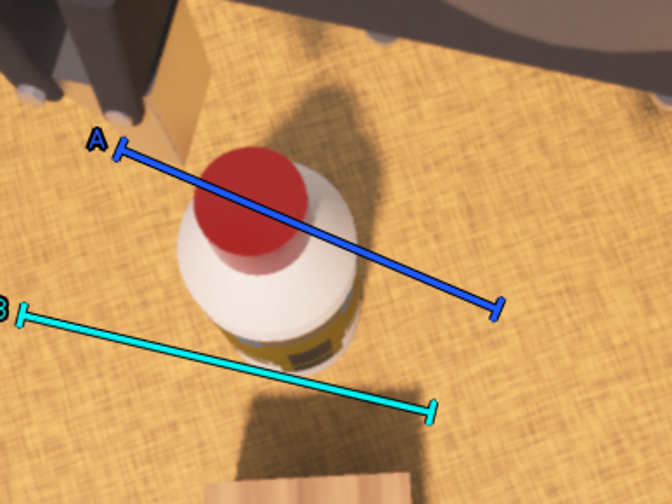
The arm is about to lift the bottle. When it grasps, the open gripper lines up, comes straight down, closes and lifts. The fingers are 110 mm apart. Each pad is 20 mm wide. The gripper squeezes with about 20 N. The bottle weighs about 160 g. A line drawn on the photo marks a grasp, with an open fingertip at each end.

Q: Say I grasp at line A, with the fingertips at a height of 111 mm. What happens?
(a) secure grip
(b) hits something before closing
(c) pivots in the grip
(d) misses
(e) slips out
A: a
